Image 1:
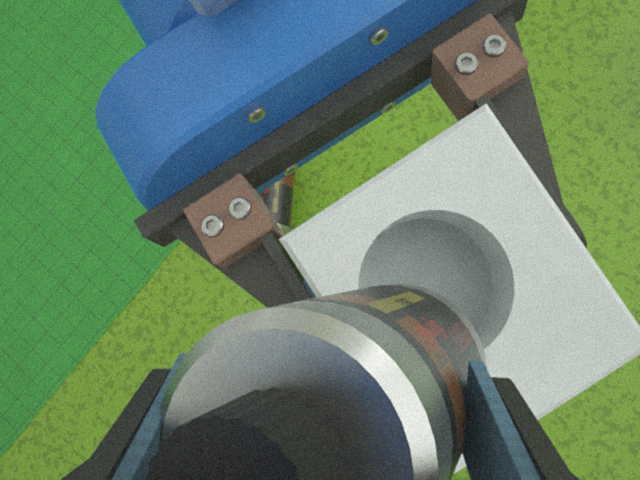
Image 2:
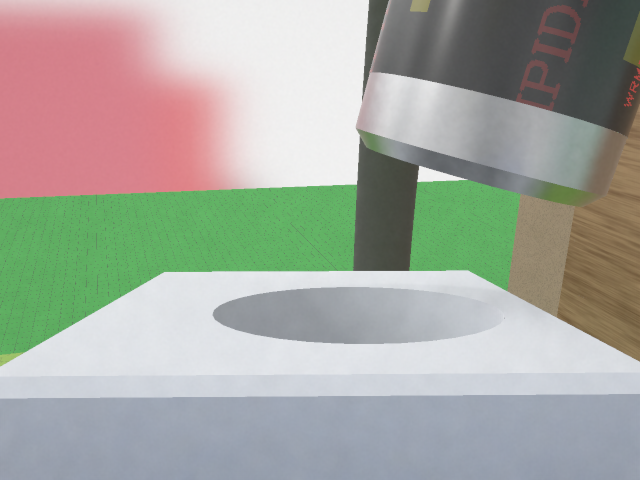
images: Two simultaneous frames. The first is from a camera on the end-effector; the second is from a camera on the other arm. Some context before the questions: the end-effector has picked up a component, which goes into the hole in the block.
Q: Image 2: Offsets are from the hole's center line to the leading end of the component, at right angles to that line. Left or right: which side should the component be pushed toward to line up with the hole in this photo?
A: left

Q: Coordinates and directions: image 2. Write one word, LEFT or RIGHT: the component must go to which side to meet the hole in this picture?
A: LEFT

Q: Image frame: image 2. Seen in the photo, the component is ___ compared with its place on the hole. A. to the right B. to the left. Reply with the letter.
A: A

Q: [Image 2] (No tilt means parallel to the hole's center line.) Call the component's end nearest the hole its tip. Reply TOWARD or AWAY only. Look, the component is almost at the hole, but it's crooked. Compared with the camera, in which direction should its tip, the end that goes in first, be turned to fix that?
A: TOWARD

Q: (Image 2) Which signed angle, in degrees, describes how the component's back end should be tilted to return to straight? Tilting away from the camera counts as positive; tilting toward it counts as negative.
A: +5°

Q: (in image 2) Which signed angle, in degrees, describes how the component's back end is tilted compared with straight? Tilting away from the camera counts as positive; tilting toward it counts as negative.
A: -5°

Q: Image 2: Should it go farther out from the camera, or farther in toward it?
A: Farther in toward the camera, 10.1 mm.

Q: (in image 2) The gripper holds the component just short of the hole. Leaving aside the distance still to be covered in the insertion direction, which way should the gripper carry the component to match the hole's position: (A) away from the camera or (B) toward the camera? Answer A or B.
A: B

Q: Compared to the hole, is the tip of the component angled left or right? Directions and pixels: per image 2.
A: Left.

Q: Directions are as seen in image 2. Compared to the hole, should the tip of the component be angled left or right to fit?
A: Right.
